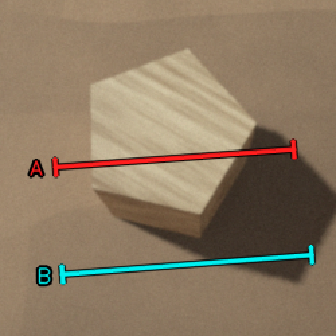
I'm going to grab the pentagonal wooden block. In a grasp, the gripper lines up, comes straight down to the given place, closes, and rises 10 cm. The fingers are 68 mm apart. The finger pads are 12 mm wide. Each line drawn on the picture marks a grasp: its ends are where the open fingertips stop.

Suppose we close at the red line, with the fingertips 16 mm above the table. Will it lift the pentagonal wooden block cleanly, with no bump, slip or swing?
Yes
